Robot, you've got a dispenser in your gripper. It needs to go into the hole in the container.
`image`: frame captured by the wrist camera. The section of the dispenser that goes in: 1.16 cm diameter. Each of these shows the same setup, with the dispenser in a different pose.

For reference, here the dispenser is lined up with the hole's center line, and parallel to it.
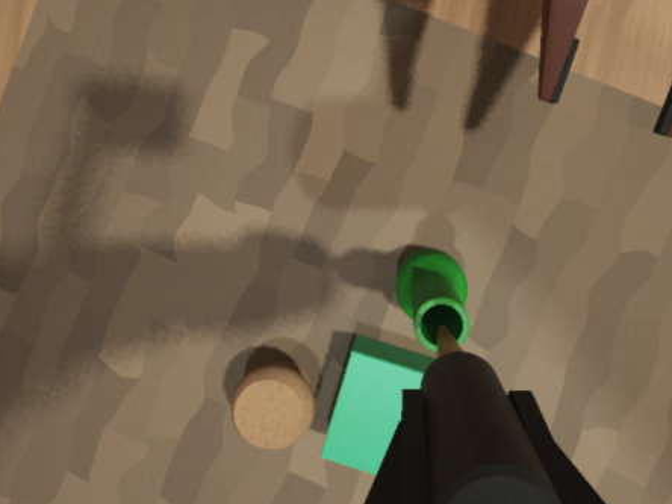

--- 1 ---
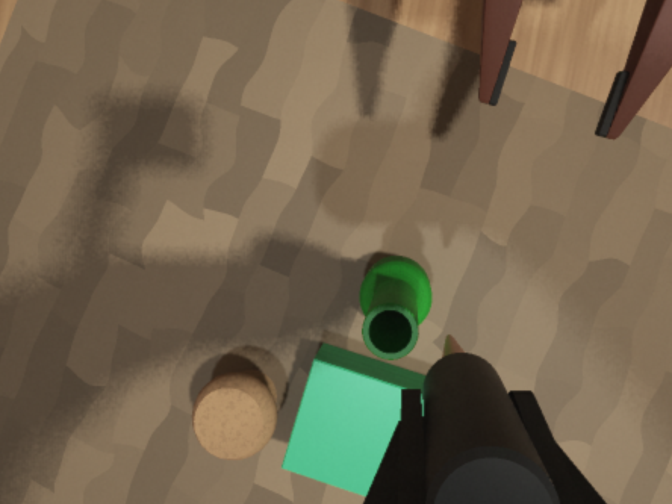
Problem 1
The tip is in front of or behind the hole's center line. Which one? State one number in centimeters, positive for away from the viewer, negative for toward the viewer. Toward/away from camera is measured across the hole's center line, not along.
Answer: 0.29
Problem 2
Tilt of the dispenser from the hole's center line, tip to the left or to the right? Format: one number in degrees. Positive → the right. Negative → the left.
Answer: 0.9
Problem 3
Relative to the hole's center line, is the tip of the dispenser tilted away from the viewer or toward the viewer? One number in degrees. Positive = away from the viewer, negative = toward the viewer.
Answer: 1.8
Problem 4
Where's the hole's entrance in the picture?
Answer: (390, 331)

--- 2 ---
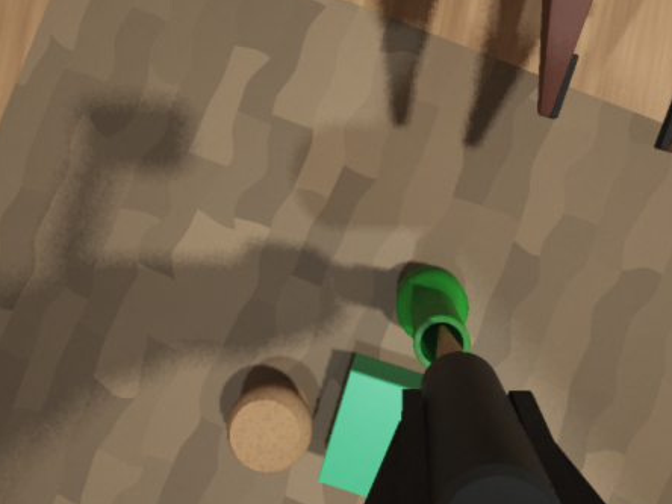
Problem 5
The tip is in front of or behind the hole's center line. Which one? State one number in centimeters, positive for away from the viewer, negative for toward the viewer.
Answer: -0.47
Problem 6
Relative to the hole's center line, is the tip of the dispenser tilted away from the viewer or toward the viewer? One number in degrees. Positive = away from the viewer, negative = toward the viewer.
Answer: -2.1
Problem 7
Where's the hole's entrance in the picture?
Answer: (441, 344)

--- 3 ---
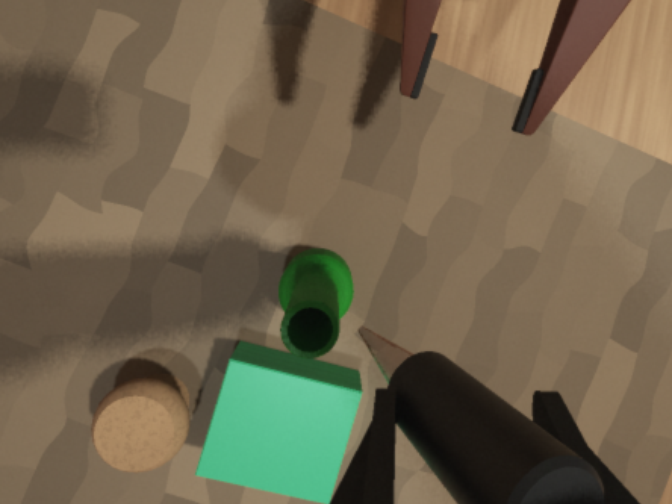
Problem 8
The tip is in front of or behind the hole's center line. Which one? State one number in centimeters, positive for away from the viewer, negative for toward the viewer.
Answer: 0.05
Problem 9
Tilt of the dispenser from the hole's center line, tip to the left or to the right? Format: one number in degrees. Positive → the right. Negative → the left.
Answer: -13.9
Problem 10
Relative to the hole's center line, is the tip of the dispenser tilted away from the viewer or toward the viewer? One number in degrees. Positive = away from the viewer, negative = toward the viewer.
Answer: -0.6
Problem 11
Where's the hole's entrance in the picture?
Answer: (310, 329)

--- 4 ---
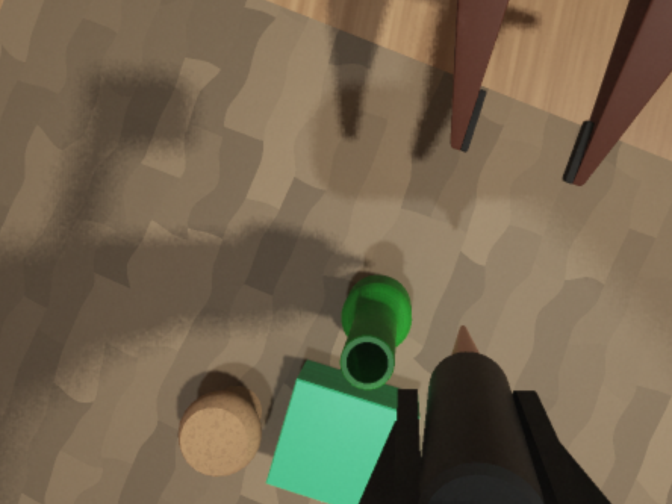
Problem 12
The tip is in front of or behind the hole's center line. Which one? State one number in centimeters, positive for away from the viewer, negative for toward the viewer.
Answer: -1.09
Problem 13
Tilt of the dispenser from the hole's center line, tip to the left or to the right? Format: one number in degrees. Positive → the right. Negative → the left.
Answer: 5.6
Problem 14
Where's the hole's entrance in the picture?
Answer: (367, 362)
